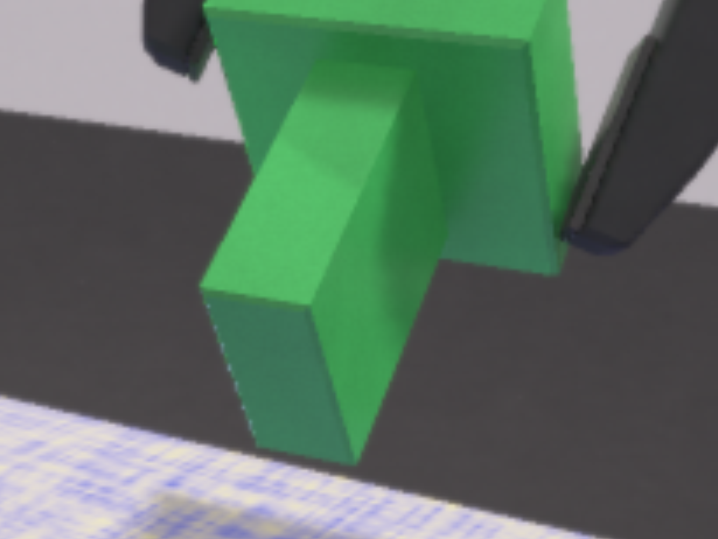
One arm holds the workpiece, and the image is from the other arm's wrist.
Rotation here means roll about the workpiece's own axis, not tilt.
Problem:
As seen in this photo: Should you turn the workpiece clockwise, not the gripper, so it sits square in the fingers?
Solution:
yes

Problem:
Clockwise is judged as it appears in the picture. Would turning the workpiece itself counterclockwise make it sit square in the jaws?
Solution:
no

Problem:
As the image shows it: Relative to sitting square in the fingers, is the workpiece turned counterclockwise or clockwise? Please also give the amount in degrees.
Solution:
counterclockwise, 25 deg
